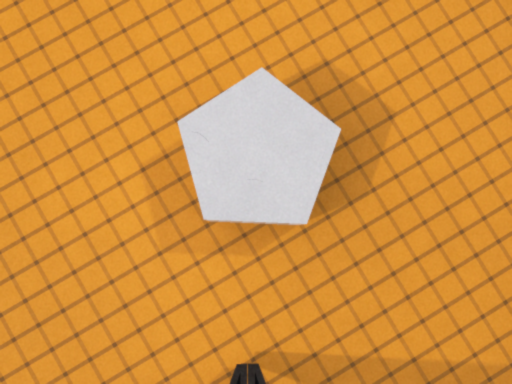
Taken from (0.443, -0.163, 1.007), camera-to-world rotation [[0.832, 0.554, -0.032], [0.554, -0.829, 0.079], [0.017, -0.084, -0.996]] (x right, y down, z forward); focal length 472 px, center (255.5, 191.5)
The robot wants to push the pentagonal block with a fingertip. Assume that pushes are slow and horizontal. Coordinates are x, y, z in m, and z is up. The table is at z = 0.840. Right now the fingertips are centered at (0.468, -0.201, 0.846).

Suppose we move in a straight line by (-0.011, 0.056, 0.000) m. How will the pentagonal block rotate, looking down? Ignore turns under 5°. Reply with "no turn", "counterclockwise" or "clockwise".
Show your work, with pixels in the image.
The push goes from (247, 368) to (310, 209).
In the image, it goes mostly up.
The center of mass is at (257, 158).
The push's line passes right of the center of mass.
Pushing up, right of the center of mass, turns it counterclockwise.
Answer: counterclockwise

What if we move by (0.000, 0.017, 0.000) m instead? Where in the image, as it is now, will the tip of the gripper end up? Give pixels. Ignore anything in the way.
(275, 325)
